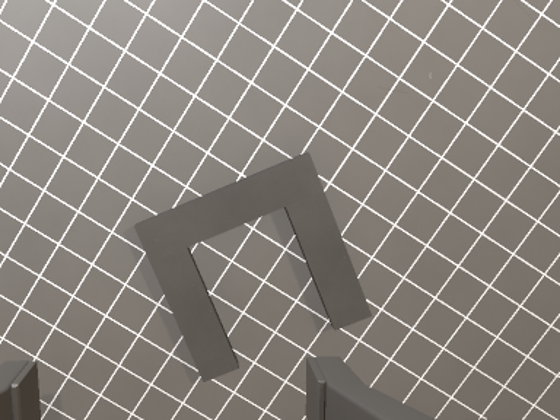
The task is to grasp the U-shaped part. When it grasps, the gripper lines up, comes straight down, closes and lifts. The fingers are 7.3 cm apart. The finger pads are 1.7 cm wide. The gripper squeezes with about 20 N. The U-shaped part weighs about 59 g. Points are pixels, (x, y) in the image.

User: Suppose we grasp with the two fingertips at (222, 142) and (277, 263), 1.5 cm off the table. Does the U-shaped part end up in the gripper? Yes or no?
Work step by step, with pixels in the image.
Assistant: Way in: clear.
Between the pads: nothing. They close 0.3 cm short of it.
Answer: No
